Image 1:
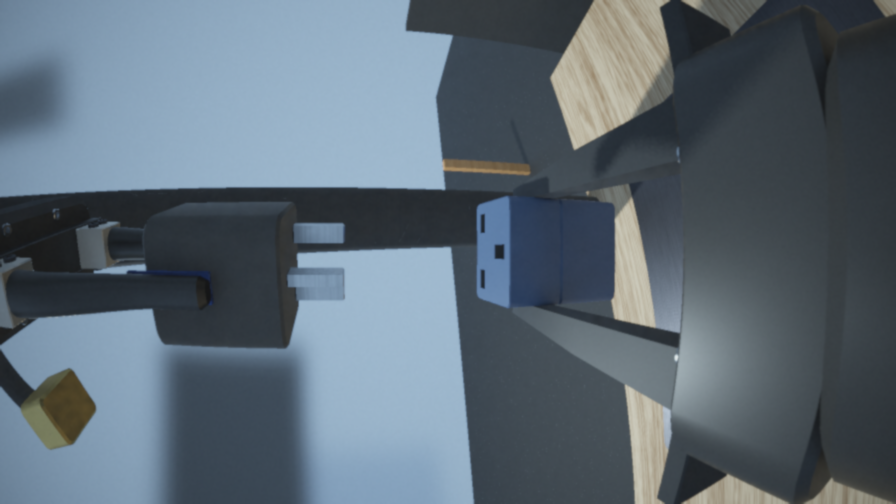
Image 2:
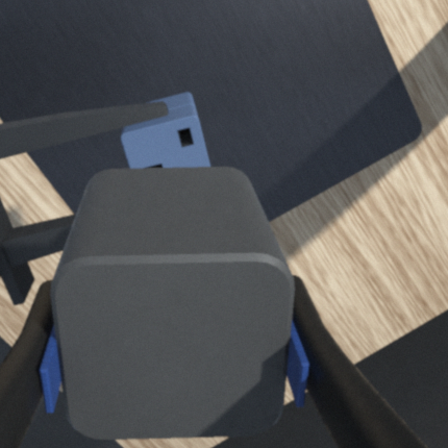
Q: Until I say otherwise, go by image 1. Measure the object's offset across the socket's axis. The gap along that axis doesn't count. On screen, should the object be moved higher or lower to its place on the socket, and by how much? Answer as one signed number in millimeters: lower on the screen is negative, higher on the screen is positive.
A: +6 mm

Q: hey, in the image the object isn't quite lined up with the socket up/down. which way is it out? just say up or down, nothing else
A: down
